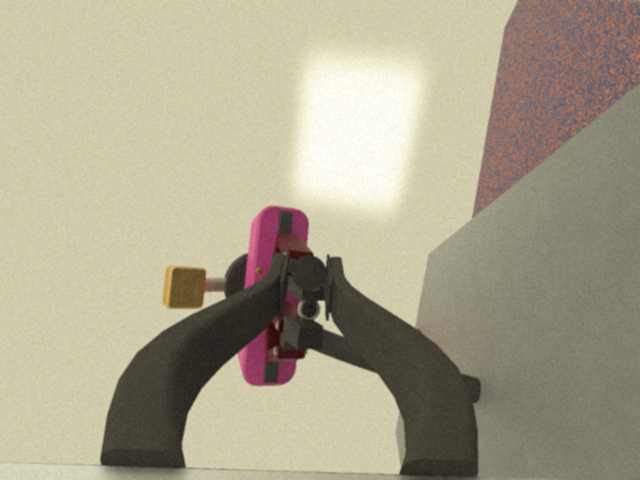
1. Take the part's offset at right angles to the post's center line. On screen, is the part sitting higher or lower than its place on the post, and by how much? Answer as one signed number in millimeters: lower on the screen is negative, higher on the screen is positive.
+15.5 mm

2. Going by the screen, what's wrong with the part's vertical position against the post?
It's high

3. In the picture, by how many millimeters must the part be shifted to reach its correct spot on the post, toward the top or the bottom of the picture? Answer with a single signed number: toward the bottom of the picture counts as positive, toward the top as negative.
+15.5 mm

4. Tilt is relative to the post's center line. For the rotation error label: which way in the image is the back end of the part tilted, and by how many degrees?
Left, 2.1°

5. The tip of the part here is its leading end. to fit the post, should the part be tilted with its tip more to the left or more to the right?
left
